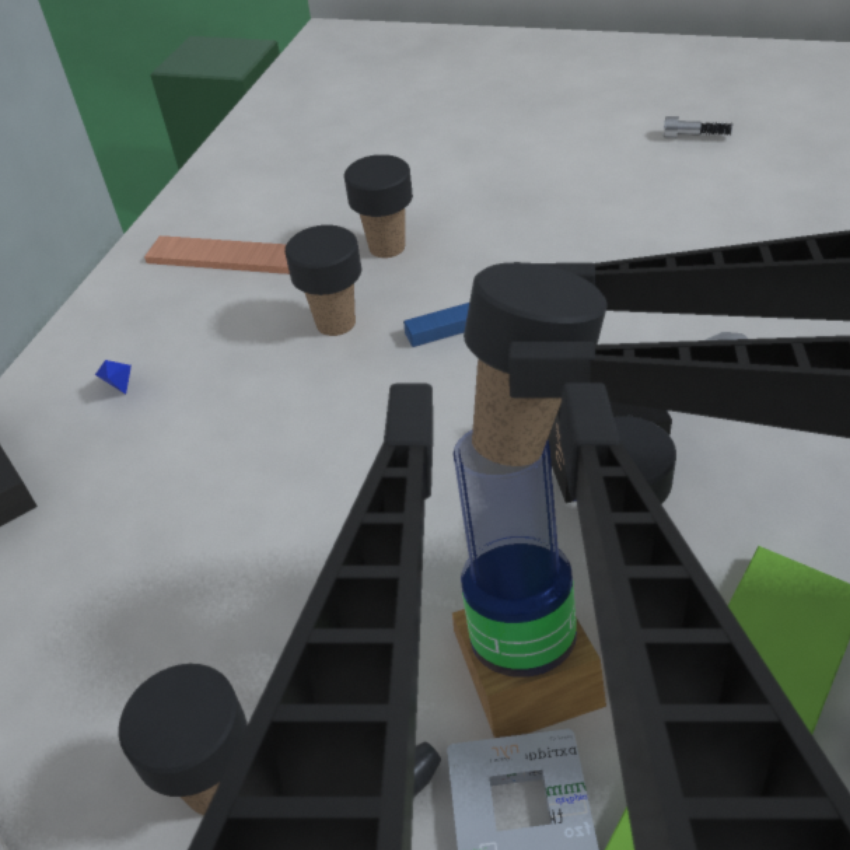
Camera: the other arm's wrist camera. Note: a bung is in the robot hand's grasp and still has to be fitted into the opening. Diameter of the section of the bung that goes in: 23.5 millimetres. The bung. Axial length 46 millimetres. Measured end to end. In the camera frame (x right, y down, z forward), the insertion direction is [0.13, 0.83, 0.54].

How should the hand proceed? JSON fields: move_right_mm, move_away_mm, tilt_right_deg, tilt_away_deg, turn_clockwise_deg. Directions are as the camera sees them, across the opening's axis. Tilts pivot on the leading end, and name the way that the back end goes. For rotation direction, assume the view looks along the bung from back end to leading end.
{"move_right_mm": -1.7, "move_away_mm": 12.9, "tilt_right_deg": -16, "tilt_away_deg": -2, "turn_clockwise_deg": 0}
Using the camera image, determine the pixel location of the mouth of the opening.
[500, 448]
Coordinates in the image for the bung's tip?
[507, 445]
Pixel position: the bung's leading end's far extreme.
[504, 426]
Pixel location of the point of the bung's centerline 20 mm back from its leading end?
[521, 380]
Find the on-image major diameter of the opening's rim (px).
86
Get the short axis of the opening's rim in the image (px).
51
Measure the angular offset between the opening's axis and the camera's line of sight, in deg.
54
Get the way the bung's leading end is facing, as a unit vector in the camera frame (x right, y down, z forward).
[-0.15, 0.85, 0.50]
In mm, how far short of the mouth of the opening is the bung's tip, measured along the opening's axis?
10.2 mm
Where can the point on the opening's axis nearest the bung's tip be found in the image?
[497, 418]
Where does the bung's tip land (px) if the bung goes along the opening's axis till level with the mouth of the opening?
[510, 475]
